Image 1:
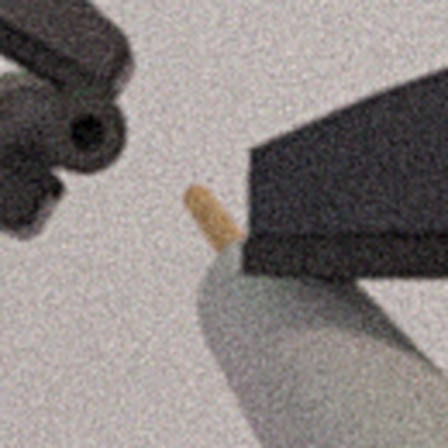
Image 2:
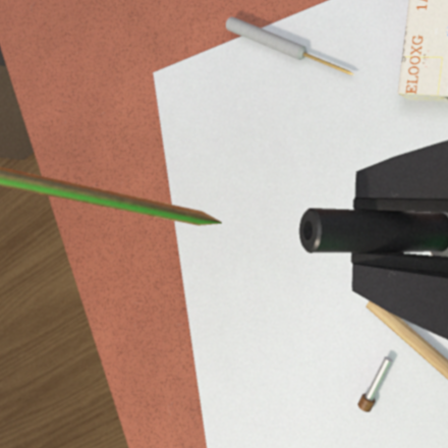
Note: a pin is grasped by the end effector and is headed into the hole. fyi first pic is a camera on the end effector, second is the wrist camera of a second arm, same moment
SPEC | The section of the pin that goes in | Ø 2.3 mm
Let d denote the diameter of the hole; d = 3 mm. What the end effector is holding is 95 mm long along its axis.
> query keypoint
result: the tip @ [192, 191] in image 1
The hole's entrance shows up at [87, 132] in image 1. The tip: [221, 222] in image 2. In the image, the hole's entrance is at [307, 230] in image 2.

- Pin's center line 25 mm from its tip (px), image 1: [242, 261]
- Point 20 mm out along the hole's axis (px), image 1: [153, 141]
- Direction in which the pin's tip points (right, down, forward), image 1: [-0.11, -0.20, 0.97]
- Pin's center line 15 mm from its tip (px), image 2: [118, 201]
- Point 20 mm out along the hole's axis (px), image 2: [170, 228]
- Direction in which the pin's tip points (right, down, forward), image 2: [0.79, 0.23, 0.57]
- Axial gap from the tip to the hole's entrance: 11 mm
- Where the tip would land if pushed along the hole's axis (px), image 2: [288, 224]
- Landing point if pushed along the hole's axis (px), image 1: [154, 183]
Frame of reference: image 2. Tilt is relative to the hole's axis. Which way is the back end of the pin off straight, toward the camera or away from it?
Toward the camera, by 5°.
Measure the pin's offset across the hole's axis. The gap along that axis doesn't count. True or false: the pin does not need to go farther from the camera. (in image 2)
True
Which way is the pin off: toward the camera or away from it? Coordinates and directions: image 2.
Away from the camera, 7 mm.
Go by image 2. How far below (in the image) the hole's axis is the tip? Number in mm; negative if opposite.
-1
